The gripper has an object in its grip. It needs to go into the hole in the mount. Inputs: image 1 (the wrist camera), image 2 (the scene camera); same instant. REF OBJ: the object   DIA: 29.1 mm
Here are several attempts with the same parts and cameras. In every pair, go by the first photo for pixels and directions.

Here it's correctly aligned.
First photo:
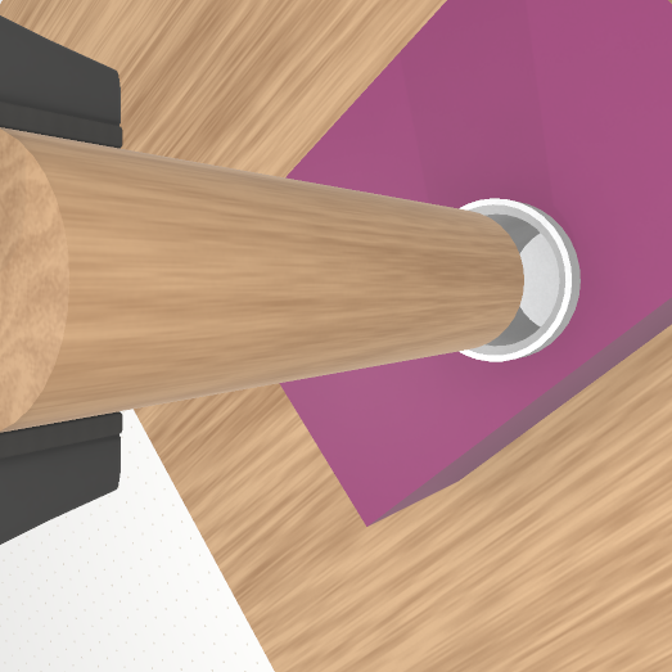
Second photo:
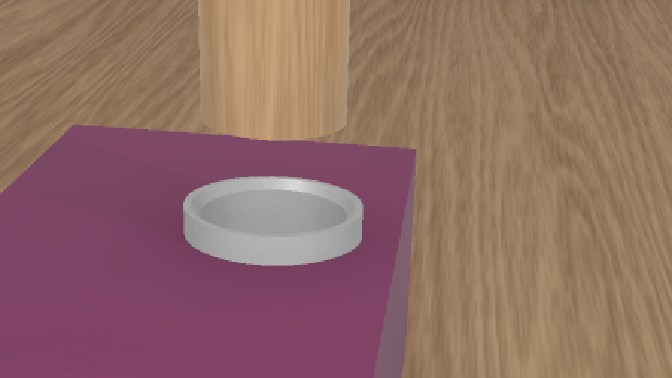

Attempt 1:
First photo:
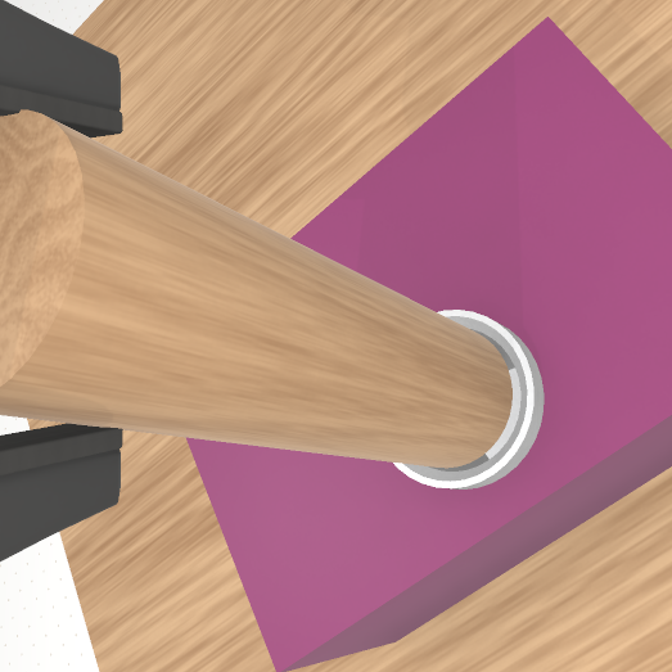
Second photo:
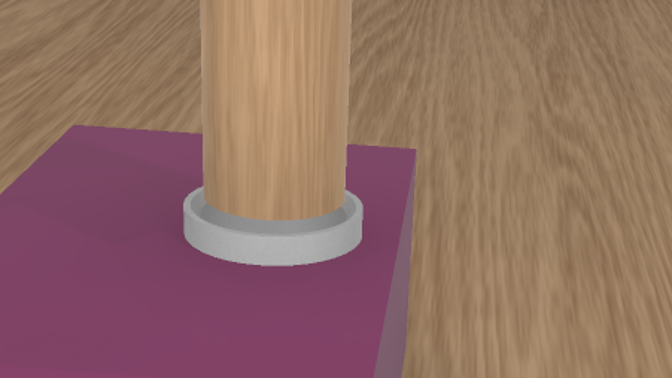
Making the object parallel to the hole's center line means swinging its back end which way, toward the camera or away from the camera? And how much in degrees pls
0 deg

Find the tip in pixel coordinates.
[444, 395]

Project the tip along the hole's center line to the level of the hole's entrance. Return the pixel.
[448, 396]

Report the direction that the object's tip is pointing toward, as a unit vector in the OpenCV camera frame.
[0.50, 0.24, 0.83]
